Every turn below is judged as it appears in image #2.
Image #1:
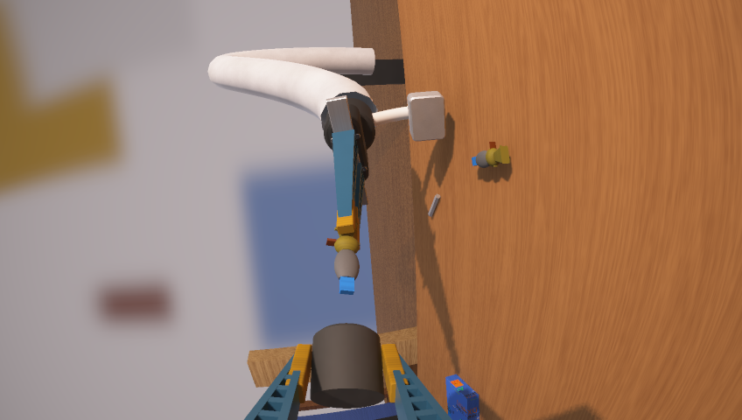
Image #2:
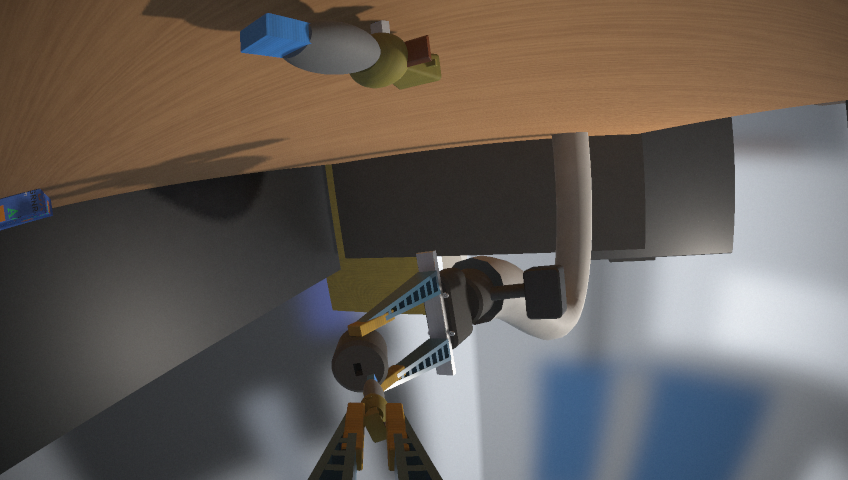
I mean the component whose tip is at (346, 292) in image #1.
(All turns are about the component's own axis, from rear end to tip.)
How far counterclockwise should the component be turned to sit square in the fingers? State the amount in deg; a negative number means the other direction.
-22.2
